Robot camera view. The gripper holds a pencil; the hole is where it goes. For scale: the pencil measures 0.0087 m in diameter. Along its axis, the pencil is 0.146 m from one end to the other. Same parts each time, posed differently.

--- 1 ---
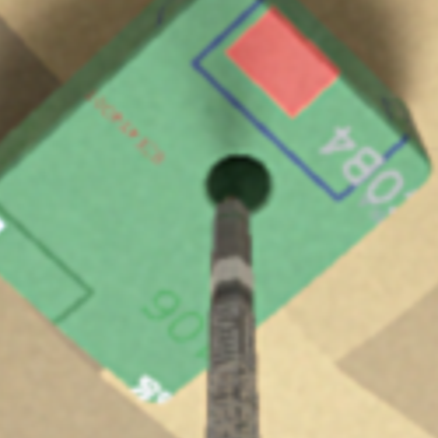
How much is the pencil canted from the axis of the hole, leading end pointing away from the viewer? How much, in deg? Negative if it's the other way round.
1
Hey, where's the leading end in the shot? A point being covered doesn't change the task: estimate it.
(231, 197)

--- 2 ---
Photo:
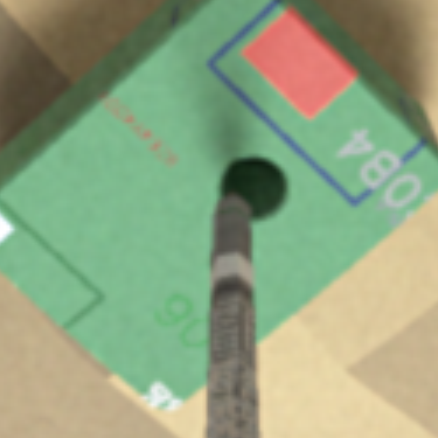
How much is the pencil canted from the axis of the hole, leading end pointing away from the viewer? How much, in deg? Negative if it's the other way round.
0
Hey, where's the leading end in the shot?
(231, 192)

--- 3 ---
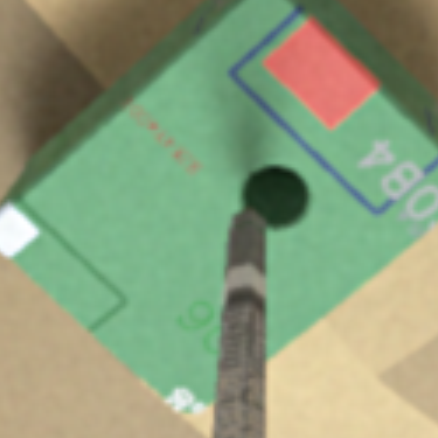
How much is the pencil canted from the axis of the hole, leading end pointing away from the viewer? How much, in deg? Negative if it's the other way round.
2
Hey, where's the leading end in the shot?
(247, 207)

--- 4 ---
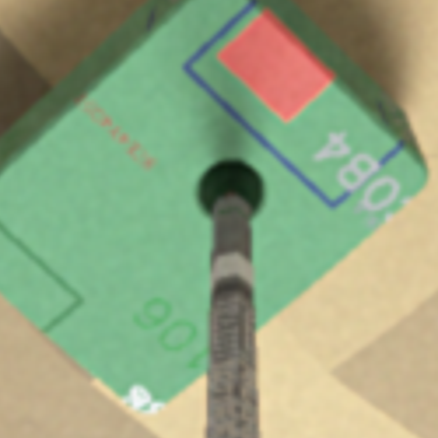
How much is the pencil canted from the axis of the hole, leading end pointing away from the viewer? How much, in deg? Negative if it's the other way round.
0
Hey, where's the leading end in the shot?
(231, 192)

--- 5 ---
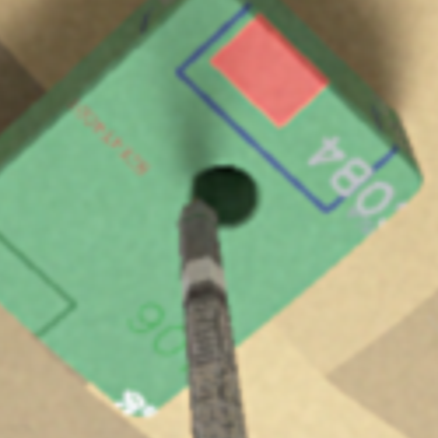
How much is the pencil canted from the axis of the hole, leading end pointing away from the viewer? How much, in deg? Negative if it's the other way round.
1
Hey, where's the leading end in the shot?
(194, 198)

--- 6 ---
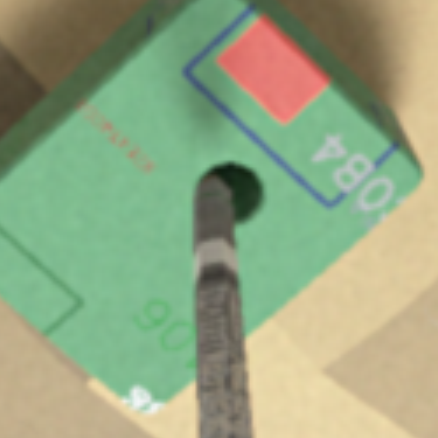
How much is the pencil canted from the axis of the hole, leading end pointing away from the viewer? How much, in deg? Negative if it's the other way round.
-2
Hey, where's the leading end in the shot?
(210, 174)
